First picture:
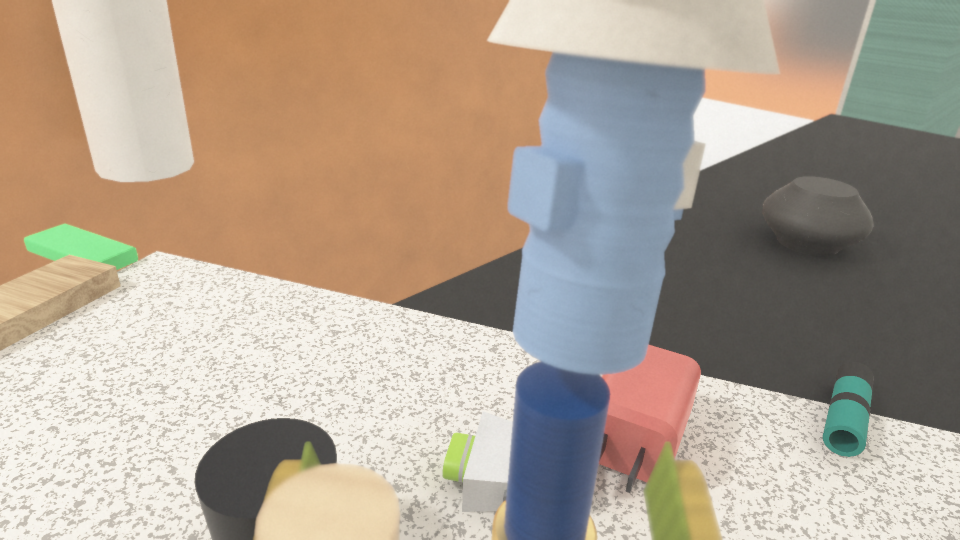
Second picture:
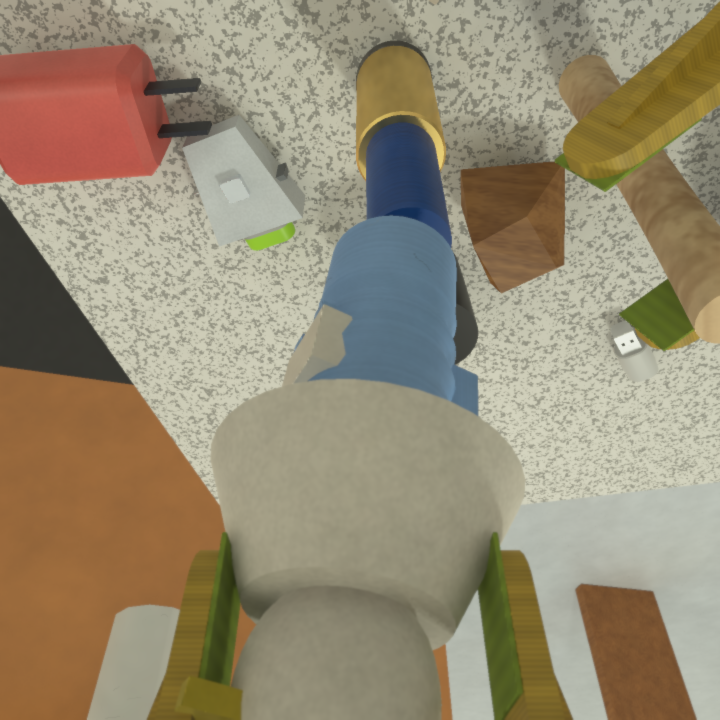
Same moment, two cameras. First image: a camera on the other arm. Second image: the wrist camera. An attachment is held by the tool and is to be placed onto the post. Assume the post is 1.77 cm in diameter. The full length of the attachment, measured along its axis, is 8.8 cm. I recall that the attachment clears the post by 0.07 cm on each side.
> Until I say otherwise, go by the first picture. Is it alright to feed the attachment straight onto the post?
Not yet. Swing the attachment's tail end 7° toward the camera, pivoting on its leading end. Shift the attachment 0.18 cm left and 0.33 cm toward the camera. Then slide it straight on.
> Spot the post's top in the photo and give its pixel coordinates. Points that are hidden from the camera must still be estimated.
[562, 387]
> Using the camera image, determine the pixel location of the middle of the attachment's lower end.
[578, 340]
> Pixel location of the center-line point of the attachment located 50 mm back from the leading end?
[628, 56]
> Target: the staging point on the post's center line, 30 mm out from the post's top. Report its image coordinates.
[581, 243]
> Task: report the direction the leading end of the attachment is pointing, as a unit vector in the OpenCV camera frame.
[-0.10, 0.92, 0.37]
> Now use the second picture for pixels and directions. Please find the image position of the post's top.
[409, 244]
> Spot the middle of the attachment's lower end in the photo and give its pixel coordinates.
[393, 268]
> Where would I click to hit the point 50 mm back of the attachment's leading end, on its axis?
[364, 484]
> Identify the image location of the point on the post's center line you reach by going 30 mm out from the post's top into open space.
[418, 344]
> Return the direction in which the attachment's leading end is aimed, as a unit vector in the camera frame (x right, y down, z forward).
[0.12, -0.71, 0.69]
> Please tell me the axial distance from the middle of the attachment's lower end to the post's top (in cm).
0.90 cm
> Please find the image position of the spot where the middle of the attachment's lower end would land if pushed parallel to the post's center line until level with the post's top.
[391, 242]
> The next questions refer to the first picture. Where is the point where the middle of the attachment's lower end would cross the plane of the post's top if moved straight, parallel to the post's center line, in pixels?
[573, 378]
